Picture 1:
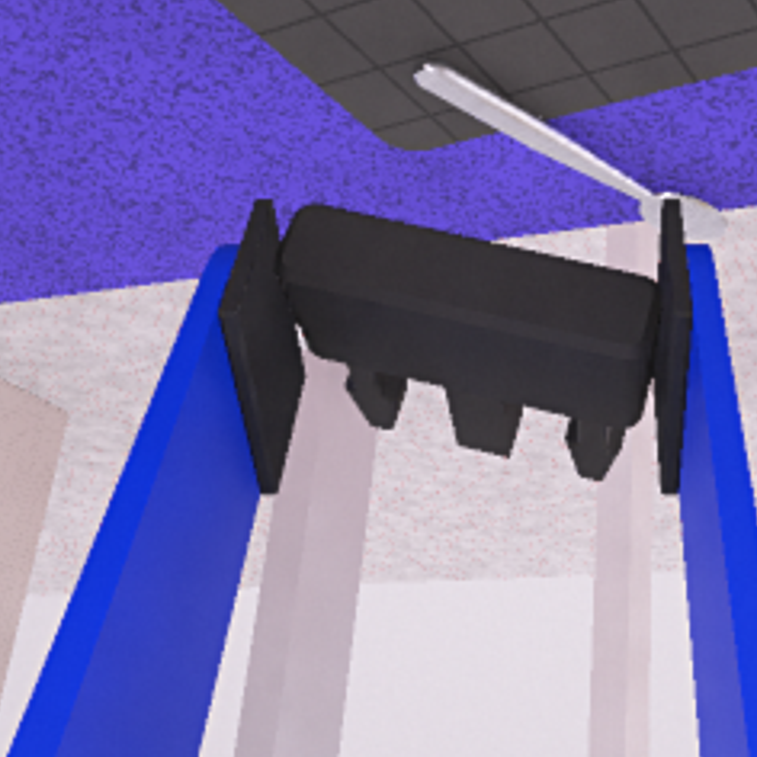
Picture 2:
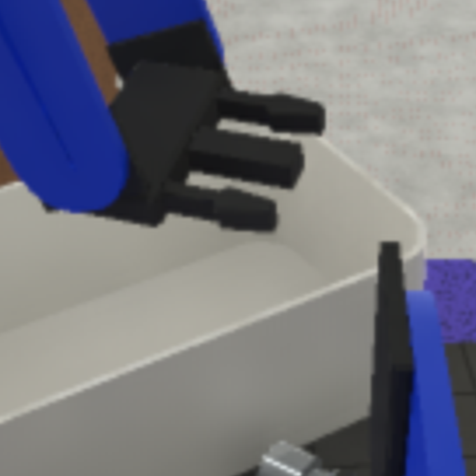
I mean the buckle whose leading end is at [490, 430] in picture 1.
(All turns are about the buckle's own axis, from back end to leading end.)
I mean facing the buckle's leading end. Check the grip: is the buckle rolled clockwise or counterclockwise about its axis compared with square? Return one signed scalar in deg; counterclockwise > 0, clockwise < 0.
14
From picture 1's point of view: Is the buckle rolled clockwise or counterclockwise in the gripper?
clockwise
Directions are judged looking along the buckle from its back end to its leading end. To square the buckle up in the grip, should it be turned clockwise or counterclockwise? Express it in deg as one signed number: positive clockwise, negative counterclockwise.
-14
